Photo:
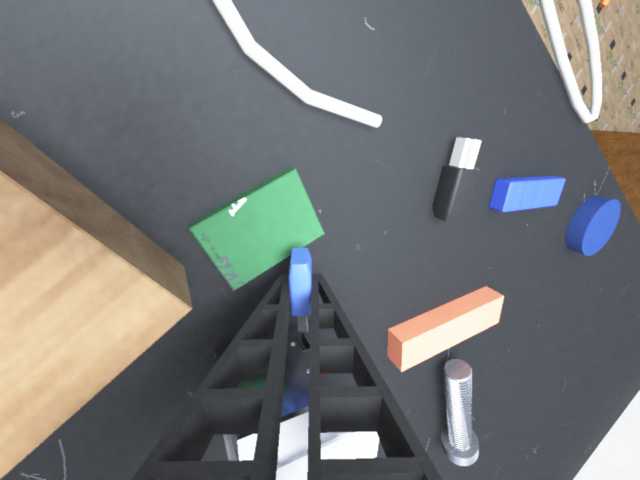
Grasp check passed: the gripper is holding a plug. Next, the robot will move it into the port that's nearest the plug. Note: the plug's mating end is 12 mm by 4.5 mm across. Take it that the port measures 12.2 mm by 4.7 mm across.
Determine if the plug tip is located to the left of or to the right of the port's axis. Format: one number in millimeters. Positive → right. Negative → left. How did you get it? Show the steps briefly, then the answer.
Tip at x=303, y=322, port at x=302, y=341
Gap along the axis ≈ 11.6 mm
Pushed straight in, it lands at x=302, y=341
Its miss has a component of 0.1 px right
Scale that way ≈ 2.0 px/mm
Offset = 0.1 / 2.0 = 0.0 mm
Answer: 0.0
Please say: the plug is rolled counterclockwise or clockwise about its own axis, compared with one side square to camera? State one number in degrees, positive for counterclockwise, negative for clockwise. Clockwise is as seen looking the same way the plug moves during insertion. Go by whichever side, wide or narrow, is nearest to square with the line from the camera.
-4
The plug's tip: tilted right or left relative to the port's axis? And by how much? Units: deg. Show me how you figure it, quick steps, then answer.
Tip at x=303, y=322
30 mm back along its center line: x=300, y=273
If it were straight, that would be at x=303, y=267
The difference has a component of 3.0 px left
At about 2.26 px/mm, that's 3.0 / 2.26 = 1.3 mm
Its rear end leans asin(1.3 / 30) = 2° that way, so its tip points right
Answer: 2° right
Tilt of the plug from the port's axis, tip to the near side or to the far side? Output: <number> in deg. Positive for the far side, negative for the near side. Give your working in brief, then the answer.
If it were straight, the plug would be seen about 53° from end-on
It's seen about 44° from end-on
Its rear end leans 53 - 44 = 9° to the near side, so its tip points to the far side
Answer: 9
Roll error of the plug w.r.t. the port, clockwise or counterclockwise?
Clockwise
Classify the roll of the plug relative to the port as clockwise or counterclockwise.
Clockwise
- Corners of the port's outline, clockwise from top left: x=293, y=335, x=302, y=332, x=312, y=347, x=303, y=350
